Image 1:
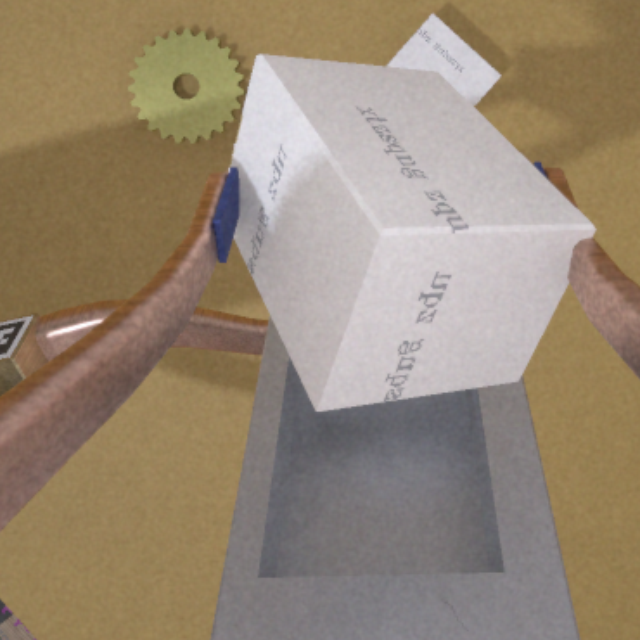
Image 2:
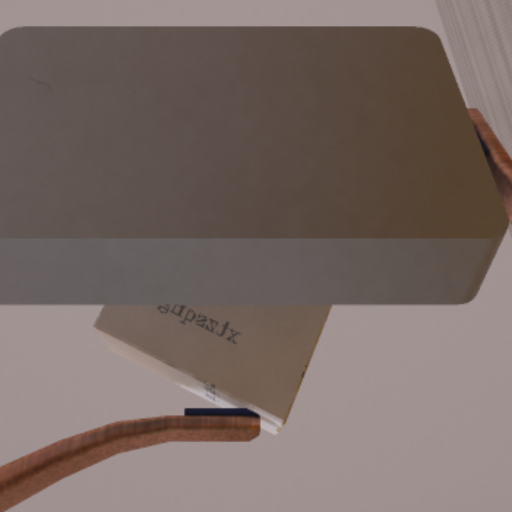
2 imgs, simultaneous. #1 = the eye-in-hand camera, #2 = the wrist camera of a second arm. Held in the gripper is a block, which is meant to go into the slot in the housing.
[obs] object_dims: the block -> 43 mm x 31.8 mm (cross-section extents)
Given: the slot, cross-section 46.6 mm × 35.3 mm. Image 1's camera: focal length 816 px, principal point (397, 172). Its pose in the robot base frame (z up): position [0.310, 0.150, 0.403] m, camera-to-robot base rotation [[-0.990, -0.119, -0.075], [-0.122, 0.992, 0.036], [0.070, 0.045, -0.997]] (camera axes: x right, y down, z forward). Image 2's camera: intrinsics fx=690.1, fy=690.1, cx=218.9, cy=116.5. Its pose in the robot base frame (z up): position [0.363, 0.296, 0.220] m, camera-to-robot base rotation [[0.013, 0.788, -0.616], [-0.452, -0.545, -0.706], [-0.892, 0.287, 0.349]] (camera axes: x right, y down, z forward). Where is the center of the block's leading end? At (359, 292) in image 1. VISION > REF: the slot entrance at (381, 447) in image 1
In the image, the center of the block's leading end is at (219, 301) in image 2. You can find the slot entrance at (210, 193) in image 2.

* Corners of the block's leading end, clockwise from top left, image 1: (222, 212), (387, 210), (512, 381), (317, 411)
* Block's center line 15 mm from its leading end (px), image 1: (388, 211)
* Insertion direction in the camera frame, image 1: [0.01, 0.87, 0.49]
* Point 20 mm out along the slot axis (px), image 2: (211, 258)
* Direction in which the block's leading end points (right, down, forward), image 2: [0.00, -0.48, -0.88]
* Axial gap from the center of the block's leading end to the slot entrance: 31 mm
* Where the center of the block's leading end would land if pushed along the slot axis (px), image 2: (219, 205)
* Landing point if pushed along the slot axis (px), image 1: (364, 440)
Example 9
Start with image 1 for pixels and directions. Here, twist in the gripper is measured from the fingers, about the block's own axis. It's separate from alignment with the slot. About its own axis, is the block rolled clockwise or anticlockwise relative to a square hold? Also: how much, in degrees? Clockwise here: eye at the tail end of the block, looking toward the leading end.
26° anticlockwise
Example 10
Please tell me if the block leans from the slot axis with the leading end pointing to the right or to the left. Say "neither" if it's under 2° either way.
Left
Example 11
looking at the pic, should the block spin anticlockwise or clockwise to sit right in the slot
clockwise
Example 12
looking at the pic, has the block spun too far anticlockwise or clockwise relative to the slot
anticlockwise
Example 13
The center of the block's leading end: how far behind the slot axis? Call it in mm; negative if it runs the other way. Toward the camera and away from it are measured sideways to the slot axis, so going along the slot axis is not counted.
2
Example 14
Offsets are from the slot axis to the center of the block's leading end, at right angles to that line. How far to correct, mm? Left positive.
-3 mm
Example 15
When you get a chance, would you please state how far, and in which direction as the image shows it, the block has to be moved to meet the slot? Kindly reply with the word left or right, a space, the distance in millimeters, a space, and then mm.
right 3 mm
